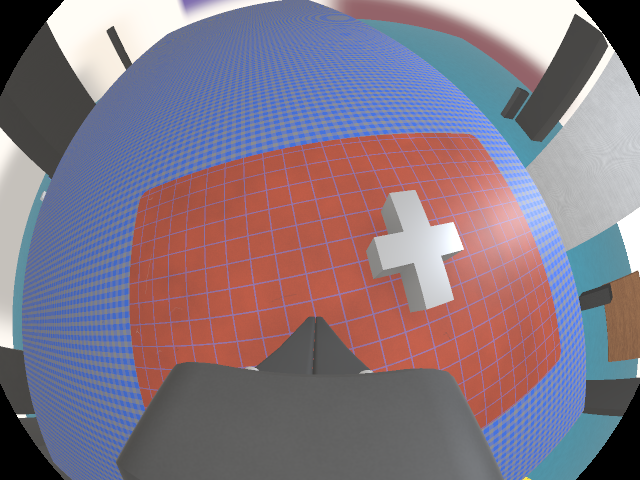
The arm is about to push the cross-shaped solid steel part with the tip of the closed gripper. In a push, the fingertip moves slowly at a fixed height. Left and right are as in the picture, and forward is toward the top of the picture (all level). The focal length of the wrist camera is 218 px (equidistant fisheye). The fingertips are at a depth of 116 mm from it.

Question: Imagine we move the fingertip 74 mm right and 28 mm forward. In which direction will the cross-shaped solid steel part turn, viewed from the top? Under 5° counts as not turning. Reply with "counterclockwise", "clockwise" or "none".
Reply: counterclockwise

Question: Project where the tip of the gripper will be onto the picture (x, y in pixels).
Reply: (432, 267)
